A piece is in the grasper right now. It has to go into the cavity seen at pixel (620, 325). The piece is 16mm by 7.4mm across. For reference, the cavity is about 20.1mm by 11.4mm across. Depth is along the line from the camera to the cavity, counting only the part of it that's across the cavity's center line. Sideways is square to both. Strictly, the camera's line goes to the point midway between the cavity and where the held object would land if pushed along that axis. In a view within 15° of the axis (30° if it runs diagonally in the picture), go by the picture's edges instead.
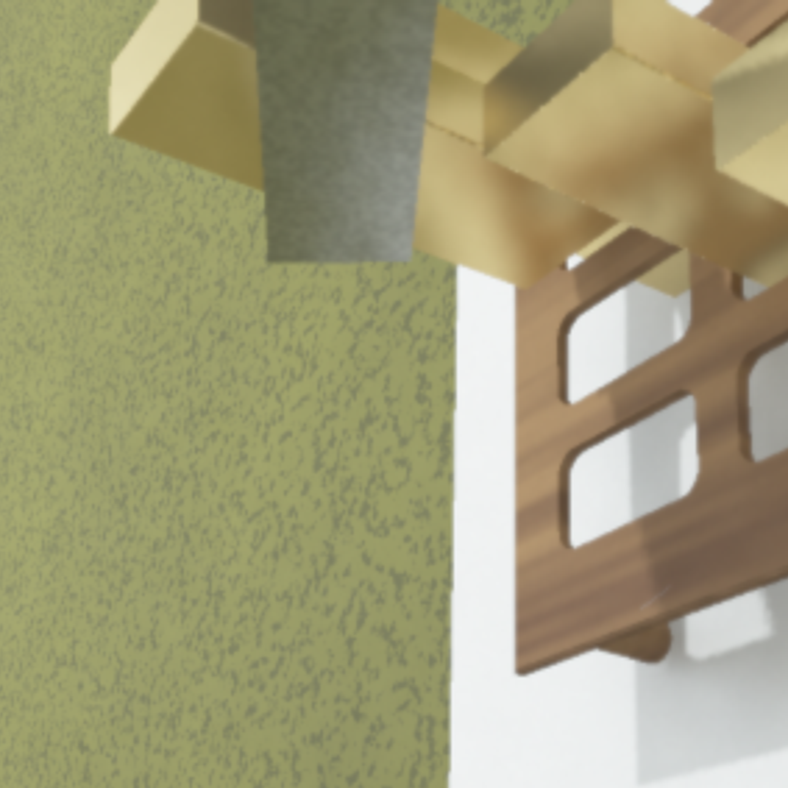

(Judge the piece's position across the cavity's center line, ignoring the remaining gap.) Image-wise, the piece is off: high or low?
High
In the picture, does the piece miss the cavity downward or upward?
It misses upward in the picture.
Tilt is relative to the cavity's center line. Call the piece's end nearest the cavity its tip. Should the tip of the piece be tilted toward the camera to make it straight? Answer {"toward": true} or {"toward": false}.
{"toward": true}
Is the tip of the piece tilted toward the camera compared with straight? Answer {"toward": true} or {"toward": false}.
{"toward": false}
